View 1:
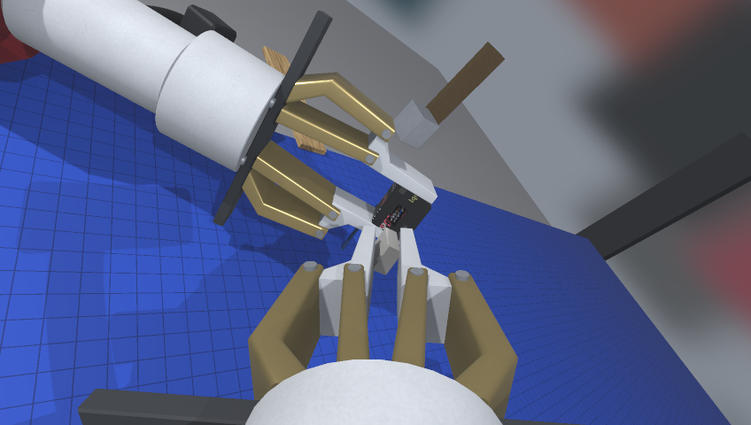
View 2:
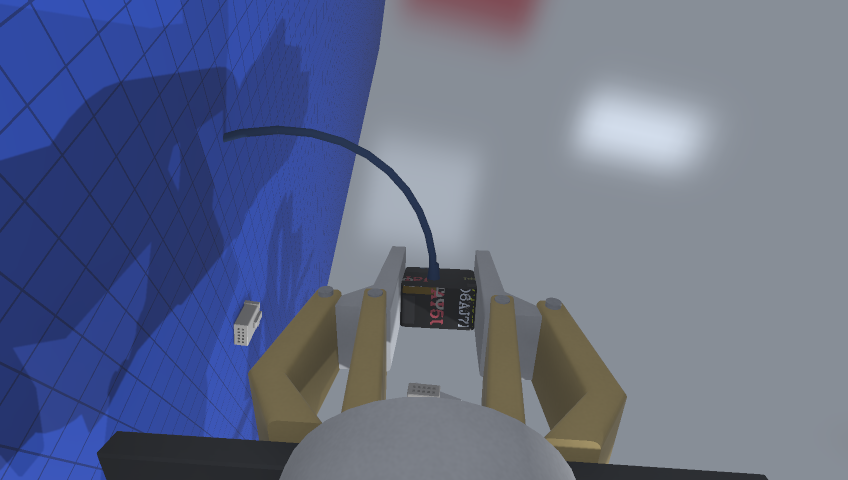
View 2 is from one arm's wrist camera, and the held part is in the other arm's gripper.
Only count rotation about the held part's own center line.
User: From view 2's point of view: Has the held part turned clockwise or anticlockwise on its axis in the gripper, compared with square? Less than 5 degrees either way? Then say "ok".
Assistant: anticlockwise
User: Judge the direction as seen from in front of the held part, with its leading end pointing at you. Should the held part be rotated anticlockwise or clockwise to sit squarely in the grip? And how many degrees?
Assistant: 28.9 degrees clockwise
